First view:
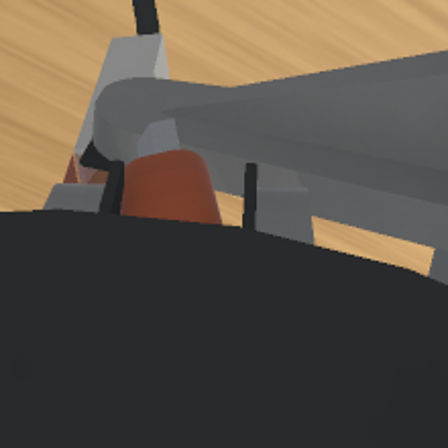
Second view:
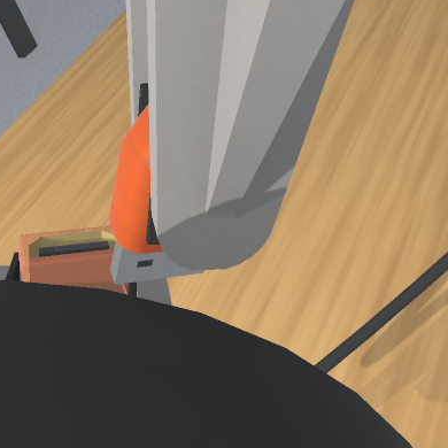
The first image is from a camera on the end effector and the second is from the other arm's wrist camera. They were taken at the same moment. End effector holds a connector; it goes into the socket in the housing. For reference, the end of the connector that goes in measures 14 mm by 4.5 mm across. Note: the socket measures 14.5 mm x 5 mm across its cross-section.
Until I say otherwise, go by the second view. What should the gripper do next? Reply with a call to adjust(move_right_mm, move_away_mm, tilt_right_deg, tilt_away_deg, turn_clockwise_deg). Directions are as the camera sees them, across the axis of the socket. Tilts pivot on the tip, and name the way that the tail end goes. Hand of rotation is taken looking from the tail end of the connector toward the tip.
adjust(-12.7, 5.8, -5, 9, 3)
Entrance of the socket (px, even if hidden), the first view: (103, 260)
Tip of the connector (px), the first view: (165, 177)
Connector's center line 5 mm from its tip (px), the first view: (169, 200)
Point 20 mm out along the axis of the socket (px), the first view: (73, 385)
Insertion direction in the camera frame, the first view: [0.02, -0.38, 0.92]
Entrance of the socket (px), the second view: (74, 243)
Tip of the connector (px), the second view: (155, 267)
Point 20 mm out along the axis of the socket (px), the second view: (75, 132)
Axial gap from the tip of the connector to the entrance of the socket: 1 mm
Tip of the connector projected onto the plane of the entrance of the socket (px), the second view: (154, 271)
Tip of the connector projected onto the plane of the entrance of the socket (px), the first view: (166, 173)

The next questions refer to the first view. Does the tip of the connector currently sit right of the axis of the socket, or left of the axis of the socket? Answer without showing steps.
Right

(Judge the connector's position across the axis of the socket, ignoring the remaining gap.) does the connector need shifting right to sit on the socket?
no
